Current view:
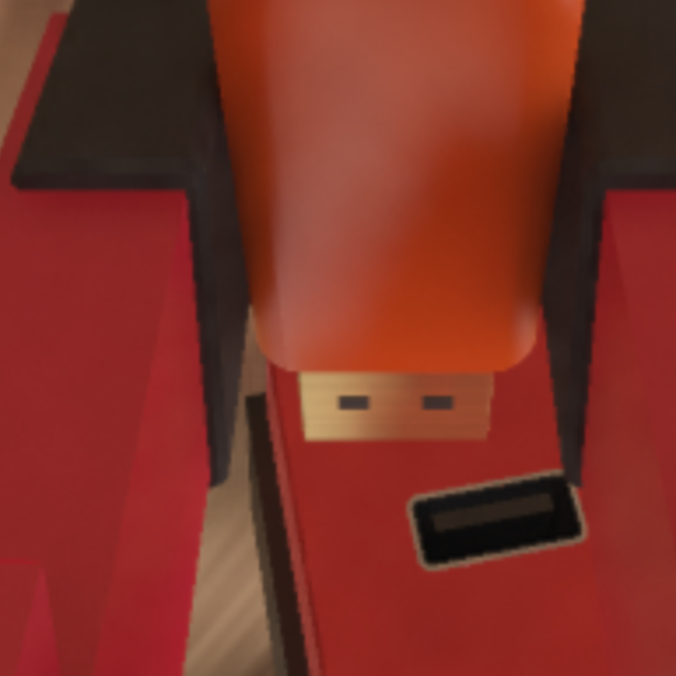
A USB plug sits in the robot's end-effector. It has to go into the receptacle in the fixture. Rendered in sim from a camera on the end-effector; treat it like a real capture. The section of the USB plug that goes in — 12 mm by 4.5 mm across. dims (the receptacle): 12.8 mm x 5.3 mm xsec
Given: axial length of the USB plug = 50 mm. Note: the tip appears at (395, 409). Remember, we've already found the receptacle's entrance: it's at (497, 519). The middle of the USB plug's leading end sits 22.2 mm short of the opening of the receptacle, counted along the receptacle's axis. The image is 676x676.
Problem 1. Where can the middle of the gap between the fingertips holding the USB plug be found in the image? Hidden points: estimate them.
(395, 134)

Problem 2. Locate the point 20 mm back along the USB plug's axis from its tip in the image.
(395, 252)

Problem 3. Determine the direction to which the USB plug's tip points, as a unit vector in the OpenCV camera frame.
[0.00, 0.66, 0.75]

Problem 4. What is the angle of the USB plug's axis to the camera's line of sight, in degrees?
25.4

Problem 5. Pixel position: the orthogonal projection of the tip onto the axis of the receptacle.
(528, 388)

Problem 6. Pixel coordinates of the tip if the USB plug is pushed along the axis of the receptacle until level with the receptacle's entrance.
(382, 538)

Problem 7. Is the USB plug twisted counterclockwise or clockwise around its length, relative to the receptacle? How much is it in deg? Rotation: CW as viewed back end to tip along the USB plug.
11.8° clockwise

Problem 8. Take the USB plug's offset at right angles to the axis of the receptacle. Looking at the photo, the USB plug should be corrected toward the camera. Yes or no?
No

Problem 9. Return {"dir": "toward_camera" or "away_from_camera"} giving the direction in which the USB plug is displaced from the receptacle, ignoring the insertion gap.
{"dir": "toward_camera"}

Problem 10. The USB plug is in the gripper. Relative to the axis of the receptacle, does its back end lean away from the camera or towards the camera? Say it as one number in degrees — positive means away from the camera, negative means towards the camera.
-0.8

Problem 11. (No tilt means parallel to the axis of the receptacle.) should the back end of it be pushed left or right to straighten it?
right

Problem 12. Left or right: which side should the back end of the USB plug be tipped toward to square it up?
Right
